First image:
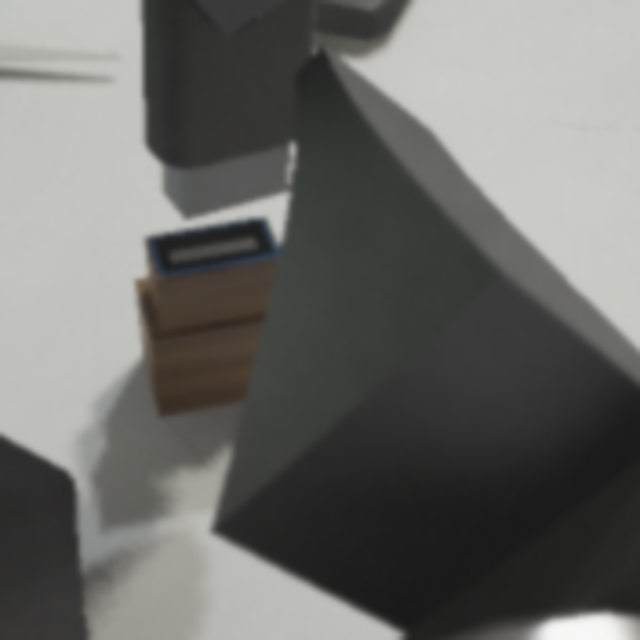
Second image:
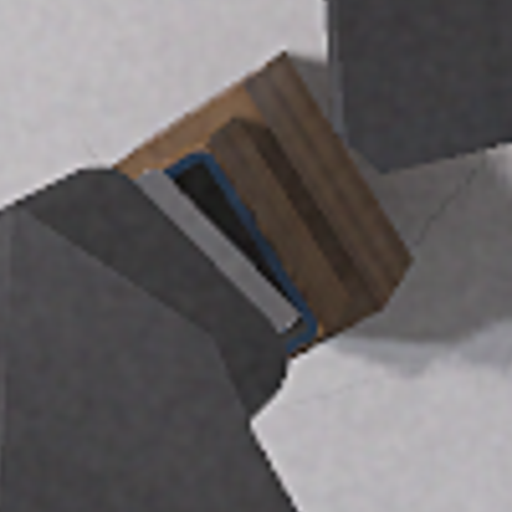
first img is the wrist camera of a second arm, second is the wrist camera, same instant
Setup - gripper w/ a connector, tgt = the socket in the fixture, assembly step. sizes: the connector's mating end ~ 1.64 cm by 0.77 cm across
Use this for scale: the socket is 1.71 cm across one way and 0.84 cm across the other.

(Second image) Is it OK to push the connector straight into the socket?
Not yet. Swing the connector's rear end 4° right, pivoting on its tip. Turn it 14° clockwise, as seen from its rear end. Move the connector 1.3 mm left and 2.9 mm toward the bottom of the picture. Then push it straight in.

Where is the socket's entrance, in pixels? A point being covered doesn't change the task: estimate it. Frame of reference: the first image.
[213, 245]

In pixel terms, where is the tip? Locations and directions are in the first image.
[225, 193]

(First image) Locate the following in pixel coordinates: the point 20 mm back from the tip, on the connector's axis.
[228, 71]

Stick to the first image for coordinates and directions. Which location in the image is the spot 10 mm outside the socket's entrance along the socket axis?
[210, 193]

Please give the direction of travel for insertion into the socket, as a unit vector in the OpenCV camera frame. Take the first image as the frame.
[0.07, 0.71, 0.70]

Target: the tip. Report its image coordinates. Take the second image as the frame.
[197, 272]

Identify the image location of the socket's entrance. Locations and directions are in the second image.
[215, 268]

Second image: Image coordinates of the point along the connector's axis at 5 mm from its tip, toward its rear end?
[177, 286]

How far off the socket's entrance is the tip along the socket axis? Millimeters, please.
11.6 mm

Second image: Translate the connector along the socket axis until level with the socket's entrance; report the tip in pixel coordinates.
[231, 237]

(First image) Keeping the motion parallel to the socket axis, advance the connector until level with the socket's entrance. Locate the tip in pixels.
[227, 255]
